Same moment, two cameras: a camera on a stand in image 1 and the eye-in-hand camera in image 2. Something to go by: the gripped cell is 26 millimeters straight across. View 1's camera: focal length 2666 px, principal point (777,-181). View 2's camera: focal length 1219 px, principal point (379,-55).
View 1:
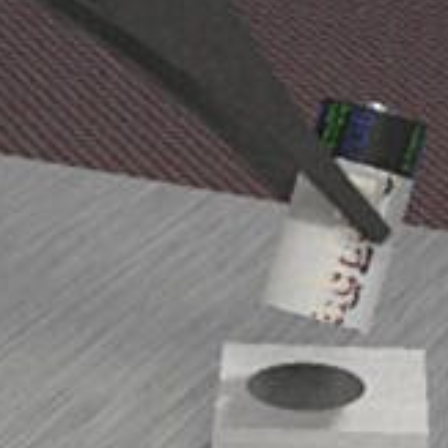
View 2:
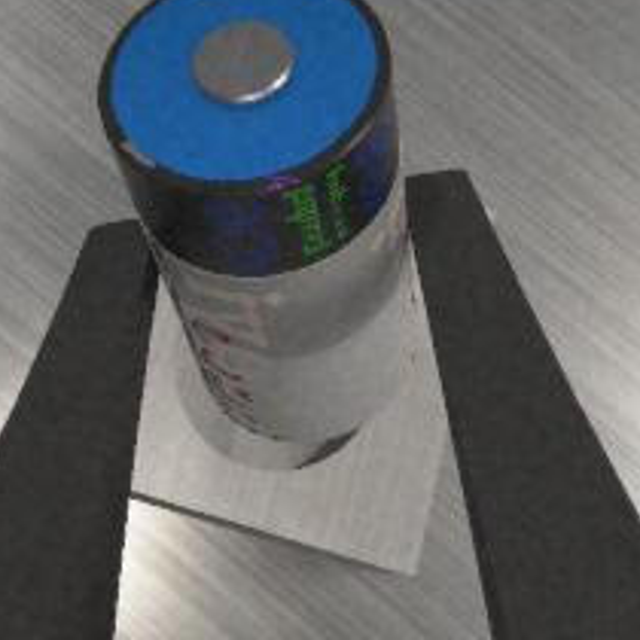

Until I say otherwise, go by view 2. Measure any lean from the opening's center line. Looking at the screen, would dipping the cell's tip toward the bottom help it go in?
No

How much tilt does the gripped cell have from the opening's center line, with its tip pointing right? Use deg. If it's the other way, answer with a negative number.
17

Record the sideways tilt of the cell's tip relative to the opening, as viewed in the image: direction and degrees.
Right, 17°

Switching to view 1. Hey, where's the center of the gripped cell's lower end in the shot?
(313,319)

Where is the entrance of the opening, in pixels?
(306,386)

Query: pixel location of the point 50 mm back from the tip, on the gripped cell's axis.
(376,111)

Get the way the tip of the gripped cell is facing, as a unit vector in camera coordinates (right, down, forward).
[-0.26, 0.94, -0.21]

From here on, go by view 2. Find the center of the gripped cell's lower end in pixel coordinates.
(307,333)

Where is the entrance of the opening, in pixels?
(279,356)

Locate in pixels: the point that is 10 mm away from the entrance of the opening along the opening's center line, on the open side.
(293,345)

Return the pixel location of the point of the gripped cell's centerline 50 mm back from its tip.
(243,67)

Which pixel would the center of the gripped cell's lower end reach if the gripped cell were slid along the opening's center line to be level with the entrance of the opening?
(283,352)

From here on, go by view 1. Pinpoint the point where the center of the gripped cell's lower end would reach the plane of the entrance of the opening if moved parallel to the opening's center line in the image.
(308,387)
